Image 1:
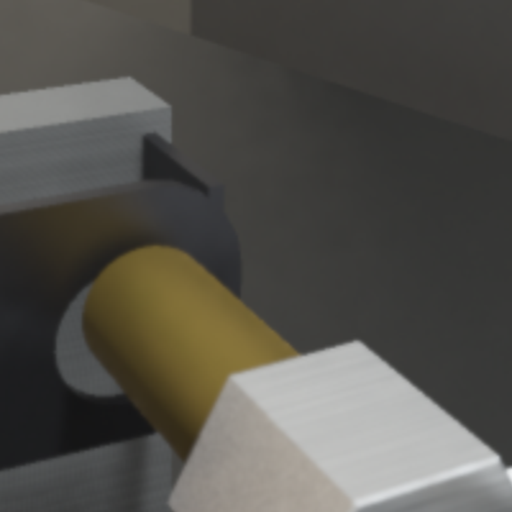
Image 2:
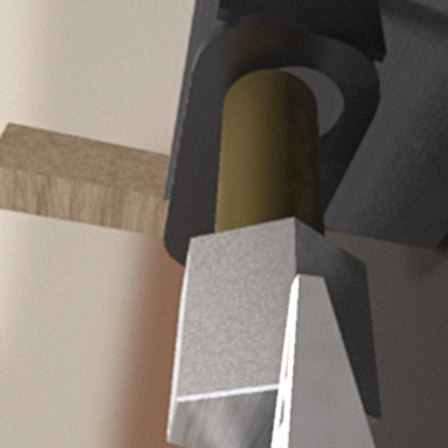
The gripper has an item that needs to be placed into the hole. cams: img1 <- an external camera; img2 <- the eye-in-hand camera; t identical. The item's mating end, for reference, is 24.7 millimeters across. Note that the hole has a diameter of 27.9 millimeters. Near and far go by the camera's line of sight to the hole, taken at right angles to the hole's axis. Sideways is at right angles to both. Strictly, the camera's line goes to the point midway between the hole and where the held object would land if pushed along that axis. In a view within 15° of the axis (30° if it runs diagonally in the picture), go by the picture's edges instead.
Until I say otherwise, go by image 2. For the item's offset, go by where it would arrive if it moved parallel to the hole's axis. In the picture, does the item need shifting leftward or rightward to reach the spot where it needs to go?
It needs shifting rightward.
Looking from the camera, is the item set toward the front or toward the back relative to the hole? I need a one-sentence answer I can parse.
It is set toward the front.
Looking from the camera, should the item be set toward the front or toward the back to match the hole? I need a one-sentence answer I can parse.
It should be set toward the back.
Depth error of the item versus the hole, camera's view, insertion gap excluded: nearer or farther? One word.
nearer
